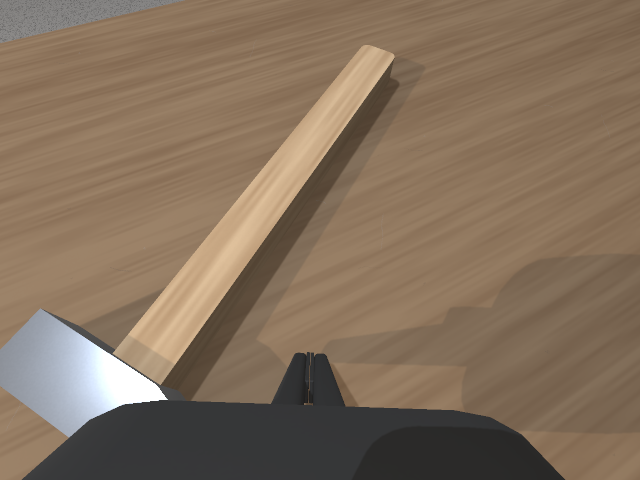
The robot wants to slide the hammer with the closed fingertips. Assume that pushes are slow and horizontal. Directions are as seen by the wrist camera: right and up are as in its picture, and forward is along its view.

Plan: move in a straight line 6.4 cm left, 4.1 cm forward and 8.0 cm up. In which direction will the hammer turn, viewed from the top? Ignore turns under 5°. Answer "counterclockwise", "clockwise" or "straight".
counterclockwise

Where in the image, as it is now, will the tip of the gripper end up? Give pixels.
(187, 179)
